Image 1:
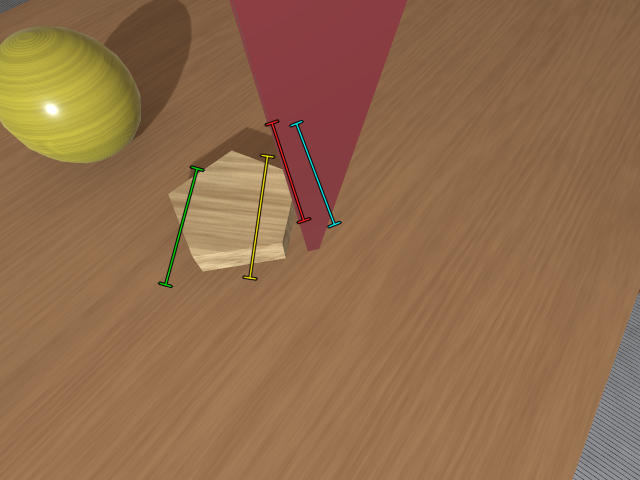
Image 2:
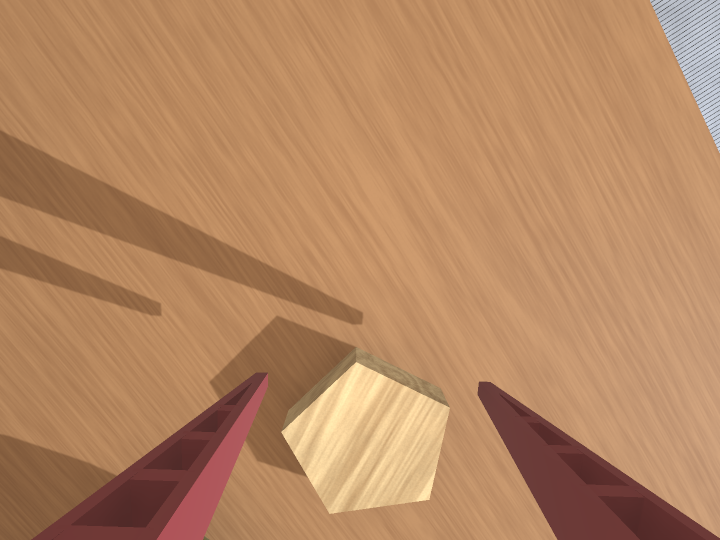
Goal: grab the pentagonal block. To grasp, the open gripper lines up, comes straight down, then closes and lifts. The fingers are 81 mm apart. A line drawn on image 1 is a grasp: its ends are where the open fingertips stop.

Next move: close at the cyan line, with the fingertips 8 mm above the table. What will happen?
The fingers miss it, and close on air.
